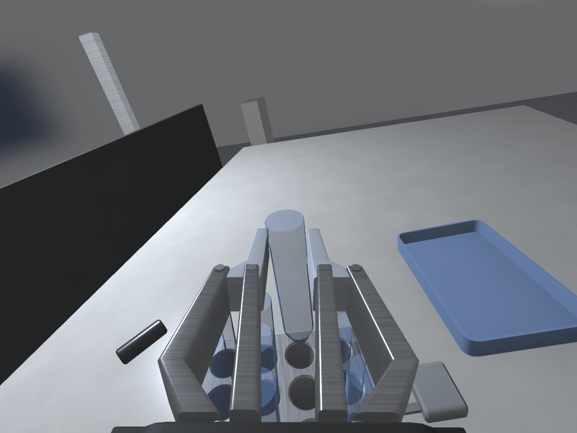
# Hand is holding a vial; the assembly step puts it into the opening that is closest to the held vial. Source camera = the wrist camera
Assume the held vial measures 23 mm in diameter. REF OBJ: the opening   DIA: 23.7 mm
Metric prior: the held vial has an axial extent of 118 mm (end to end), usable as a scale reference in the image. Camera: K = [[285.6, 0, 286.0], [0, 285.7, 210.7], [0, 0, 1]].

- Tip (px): [300, 342]
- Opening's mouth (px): [300, 354]
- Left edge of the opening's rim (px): [286, 354]
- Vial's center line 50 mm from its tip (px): [294, 299]
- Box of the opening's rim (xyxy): [286, 341, 314, 367]
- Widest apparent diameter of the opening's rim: 28 px
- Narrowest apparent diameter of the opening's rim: 25 px
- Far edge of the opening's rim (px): [299, 341]
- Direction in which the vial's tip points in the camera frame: [0.11, 0.85, 0.52]
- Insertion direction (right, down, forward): [0.05, 0.88, 0.46]
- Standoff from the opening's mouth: 18.9 mm
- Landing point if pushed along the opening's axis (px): [301, 358]
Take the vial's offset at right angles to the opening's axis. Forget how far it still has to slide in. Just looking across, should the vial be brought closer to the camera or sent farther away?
farther away
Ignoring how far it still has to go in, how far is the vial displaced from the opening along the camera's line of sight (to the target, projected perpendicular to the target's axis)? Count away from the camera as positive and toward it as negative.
-3.5 mm
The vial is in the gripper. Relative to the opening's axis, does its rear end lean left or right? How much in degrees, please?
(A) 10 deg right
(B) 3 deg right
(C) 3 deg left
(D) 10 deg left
C
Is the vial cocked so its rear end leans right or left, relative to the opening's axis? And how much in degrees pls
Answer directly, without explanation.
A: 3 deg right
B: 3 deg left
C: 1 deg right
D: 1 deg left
B
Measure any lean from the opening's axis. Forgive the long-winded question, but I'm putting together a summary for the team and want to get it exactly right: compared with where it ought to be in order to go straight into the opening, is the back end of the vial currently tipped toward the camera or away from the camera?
Toward
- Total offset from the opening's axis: 3.5 mm
